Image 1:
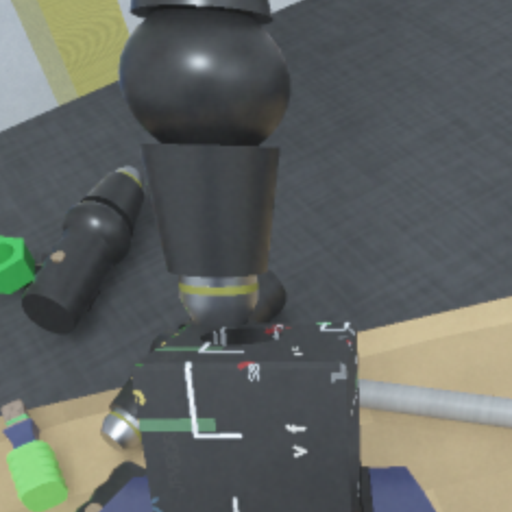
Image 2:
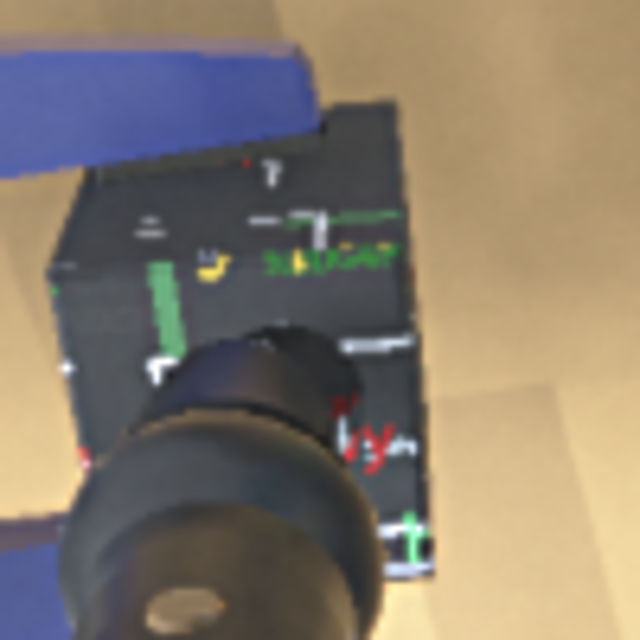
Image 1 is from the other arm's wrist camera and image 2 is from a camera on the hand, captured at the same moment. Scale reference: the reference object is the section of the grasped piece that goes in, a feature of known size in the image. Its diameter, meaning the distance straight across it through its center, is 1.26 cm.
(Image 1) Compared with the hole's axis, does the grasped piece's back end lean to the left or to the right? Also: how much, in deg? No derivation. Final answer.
right, 2 degrees
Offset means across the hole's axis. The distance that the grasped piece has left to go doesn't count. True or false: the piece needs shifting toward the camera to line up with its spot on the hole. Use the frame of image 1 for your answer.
False
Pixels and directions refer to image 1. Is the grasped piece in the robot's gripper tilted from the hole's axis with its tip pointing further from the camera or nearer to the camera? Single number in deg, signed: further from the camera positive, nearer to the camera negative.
0
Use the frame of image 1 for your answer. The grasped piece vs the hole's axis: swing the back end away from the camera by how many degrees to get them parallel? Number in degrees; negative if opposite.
0
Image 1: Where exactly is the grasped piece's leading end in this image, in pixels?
(221, 322)
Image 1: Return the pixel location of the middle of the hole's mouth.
(241, 336)
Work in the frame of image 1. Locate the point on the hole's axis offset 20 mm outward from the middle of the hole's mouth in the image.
(229, 211)
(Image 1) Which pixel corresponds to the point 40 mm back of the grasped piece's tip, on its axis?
(204, 42)
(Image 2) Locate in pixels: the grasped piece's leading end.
(243, 389)
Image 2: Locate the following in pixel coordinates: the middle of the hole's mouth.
(288, 399)
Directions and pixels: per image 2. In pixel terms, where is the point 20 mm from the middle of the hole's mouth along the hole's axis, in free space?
(279, 486)
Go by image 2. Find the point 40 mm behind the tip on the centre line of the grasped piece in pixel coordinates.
(220, 604)
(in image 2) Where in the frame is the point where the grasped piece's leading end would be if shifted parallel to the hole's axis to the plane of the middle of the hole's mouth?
(245, 377)
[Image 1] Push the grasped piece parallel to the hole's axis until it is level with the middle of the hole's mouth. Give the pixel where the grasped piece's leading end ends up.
(222, 340)
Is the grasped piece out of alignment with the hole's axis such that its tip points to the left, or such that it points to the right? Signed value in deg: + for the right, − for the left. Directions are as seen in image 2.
-1
